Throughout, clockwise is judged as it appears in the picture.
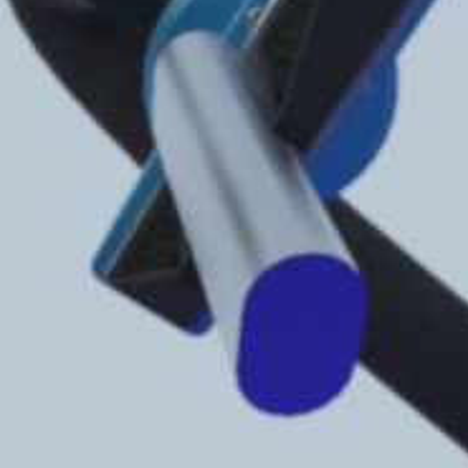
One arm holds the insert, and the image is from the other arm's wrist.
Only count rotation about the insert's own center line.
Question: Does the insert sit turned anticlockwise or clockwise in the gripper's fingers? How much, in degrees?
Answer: 27° anticlockwise

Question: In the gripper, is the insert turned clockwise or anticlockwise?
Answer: Anticlockwise
